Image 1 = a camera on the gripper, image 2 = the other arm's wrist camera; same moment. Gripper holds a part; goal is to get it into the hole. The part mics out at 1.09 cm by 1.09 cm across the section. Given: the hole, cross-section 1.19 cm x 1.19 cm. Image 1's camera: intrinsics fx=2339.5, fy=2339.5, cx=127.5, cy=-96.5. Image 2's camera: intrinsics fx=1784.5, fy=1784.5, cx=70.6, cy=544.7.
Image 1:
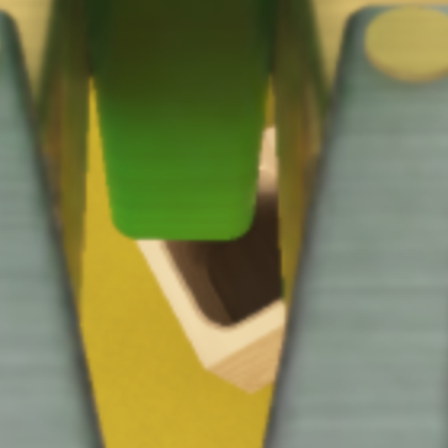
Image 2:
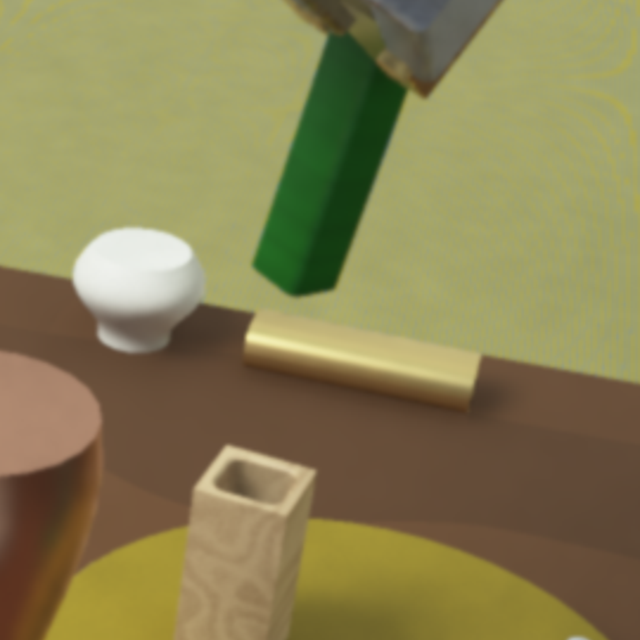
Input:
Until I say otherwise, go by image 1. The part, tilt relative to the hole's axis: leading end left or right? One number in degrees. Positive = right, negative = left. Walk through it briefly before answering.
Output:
Leading end at (181, 169)
30 mm back along its center line: (181, 56)
If it were straight, that would be at (112, 96)
The difference has a component of 67.9 px right
At about 15.47 px/mm, that's 67.9 / 15.47 = 4.4 mm
Its back end leans asin(4.4 / 30) = 8° that way, so its leading end points left
Answer: -8
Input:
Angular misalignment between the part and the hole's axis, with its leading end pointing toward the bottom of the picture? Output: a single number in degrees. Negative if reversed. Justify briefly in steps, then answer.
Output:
Leading end at (181, 169)
30 mm back along its center line: (181, 56)
If it were straight, that would be at (112, 96)
The difference has a component of 38.3 px toward the top of the picture
At about 15.4 px/mm, that's 38.3 / 15.4 = 2.5 mm
Its back end leans asin(2.5 / 30) = 5° that way, so its leading end points toward the bottom of the picture
Answer: 5
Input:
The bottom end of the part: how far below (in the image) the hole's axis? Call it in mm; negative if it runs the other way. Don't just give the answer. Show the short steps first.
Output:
Leading end at (181, 169), hole at (239, 245)
Gap along the axis ≈ 36.6 mm
Pushed straight in, it lands at (241, 233)
Its miss has a component of 12.9 px toward the top of the picture
Scale that way ≈ 11.04 px/mm
Offset = 12.9 / 11.04 = 1.2 mm
Answer: -1.2
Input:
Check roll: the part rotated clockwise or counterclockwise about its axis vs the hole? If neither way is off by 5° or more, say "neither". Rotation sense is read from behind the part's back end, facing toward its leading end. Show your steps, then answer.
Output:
Across its leading end, its midline runs from (110, 170) to (253, 169)
Matched to the hole, that would run from (118, 203) to (244, 137)
So it's rolled about 28° clockwise
Answer: clockwise
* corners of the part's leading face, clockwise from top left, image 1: (110, 101), (252, 100), (254, 240), (110, 240)
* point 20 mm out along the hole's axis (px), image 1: (209, 215)
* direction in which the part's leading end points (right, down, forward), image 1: [0.02, 0.35, 0.94]
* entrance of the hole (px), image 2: (256, 479)
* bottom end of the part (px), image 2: (293, 276)
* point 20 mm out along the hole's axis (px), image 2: (272, 373)
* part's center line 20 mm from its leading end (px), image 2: (334, 160)
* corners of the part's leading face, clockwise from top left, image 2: (245, 263), (294, 254), (341, 289), (292, 300)
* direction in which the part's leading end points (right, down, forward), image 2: [-0.23, 0.77, 0.59]
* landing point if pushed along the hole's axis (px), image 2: (262, 478)
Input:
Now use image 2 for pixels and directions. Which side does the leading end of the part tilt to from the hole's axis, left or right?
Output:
left
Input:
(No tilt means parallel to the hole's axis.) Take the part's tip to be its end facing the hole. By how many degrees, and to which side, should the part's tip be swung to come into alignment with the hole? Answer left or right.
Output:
9 degrees, right
